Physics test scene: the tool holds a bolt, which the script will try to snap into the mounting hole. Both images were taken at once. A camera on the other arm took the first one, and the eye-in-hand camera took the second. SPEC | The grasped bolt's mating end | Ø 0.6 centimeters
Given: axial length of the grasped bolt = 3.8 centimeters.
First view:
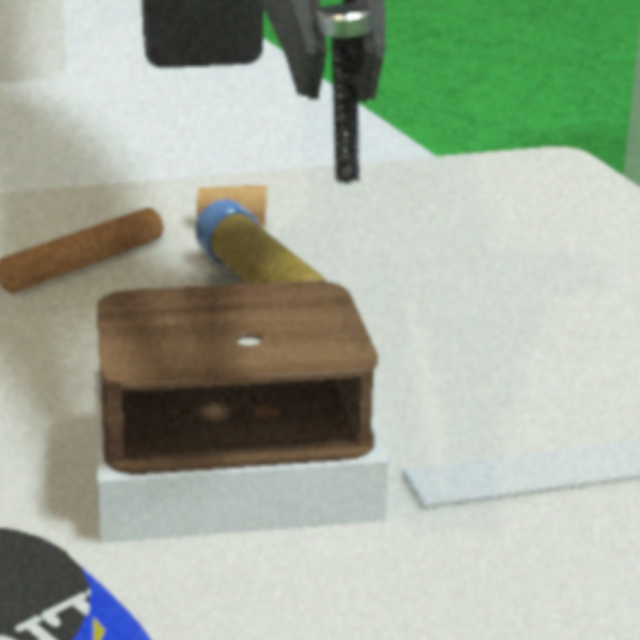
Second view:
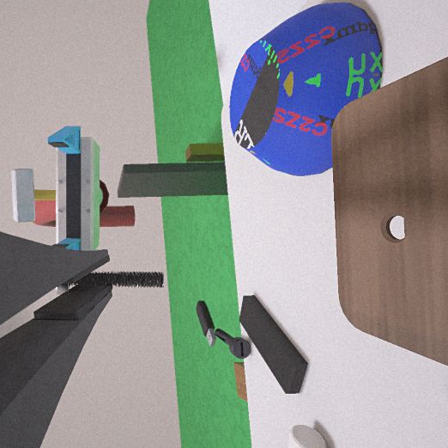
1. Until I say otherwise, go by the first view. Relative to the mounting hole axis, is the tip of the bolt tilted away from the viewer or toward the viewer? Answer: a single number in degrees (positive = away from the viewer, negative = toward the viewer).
1.1

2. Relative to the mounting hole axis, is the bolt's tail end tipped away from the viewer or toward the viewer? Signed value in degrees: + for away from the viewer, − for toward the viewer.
-1.1

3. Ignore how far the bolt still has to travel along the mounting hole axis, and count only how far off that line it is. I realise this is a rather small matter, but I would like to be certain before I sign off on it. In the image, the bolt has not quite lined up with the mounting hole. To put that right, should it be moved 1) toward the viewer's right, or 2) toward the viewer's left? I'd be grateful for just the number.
2

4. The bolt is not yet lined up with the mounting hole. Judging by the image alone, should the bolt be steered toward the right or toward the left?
Toward the left

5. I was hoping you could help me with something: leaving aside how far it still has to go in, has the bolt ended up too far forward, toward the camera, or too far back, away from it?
forward
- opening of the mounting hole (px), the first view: [248, 337]
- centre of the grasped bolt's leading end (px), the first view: [347, 179]
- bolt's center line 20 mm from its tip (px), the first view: [345, 91]
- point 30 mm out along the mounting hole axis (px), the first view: [248, 227]
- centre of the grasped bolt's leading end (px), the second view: [163, 279]
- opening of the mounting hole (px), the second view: [393, 227]
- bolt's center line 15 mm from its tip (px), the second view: [120, 279]
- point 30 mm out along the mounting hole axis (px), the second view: [280, 231]
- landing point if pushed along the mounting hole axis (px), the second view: [310, 274]
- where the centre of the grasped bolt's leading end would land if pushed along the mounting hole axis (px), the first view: [340, 397]

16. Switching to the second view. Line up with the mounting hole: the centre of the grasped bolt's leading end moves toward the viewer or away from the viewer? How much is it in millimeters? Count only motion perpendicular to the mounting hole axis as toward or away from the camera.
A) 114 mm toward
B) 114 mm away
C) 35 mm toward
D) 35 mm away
C
